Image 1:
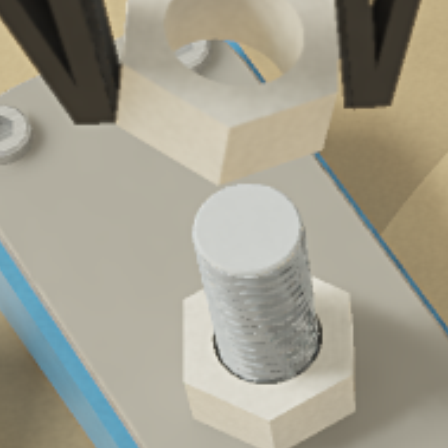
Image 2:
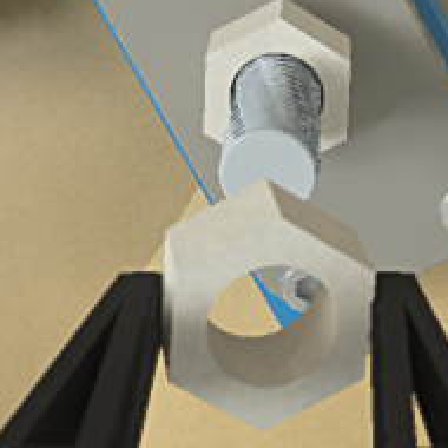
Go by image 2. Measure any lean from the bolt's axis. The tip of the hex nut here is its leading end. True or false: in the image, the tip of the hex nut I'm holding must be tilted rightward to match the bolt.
True
